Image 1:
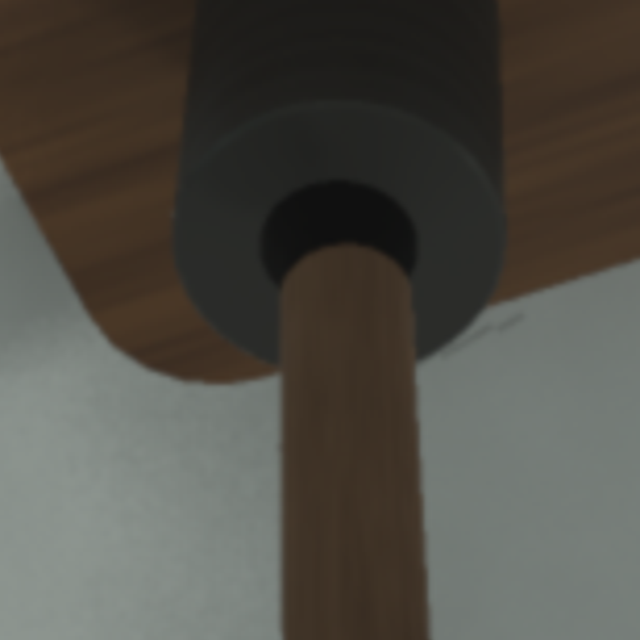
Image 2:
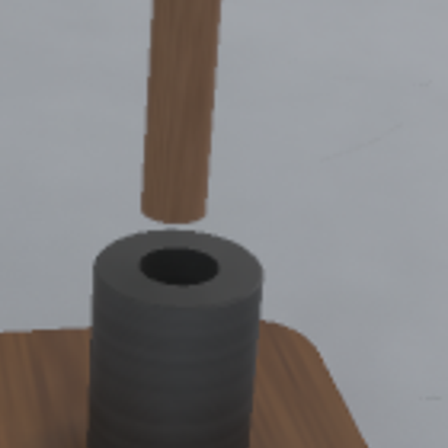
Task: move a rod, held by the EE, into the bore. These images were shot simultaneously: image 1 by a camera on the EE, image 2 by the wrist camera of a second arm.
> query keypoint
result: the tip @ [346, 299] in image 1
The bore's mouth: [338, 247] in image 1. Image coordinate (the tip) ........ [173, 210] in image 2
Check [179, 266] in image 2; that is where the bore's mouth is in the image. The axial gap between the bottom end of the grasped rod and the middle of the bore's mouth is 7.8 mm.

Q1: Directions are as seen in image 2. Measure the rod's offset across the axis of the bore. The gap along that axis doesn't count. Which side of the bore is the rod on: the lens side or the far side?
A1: the far side

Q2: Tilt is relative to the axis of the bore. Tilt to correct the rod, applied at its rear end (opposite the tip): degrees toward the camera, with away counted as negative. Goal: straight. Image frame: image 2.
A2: 2°

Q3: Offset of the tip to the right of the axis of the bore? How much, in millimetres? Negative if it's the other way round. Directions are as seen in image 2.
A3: -1

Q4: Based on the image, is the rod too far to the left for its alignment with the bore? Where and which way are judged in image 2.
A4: Yes
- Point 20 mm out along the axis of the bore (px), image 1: [331, 431]
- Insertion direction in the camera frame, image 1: [0.03, -0.67, 0.74]
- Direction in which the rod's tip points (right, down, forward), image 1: [-0.01, -0.67, 0.74]
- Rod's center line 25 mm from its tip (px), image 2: [185, 30]
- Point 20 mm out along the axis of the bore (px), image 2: [187, 129]
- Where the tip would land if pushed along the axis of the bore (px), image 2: [170, 262]
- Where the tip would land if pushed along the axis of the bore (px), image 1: [348, 231]
